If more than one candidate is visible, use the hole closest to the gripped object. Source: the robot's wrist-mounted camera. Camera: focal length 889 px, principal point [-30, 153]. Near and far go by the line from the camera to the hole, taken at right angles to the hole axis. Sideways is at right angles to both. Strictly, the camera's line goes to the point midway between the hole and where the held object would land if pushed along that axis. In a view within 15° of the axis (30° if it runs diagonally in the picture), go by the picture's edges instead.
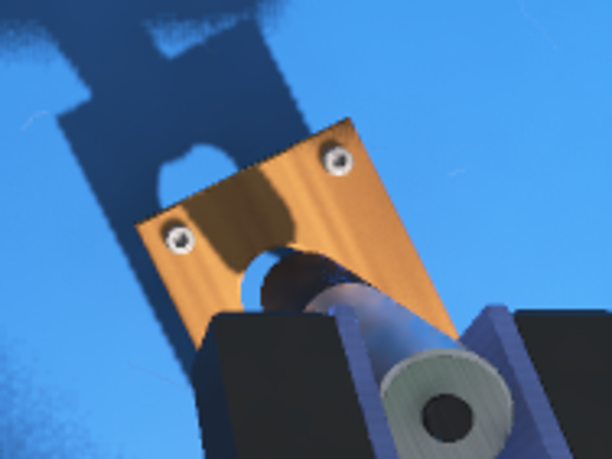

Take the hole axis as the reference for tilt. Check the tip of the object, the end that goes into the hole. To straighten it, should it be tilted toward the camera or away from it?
Toward the camera
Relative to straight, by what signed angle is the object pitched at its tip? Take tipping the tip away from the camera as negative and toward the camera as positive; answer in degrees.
-2°
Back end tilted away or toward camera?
toward
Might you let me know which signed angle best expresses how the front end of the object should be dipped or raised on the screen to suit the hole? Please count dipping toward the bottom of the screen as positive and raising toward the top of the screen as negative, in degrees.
+5°
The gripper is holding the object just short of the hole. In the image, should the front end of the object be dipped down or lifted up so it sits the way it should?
down
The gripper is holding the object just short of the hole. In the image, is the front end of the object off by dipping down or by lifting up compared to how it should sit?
up
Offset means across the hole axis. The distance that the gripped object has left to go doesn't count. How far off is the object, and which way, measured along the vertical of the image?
1 mm toward the top
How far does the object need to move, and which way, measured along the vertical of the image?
1 mm toward the bottom
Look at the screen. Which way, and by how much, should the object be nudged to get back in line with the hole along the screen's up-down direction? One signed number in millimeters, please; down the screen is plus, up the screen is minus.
+1 mm
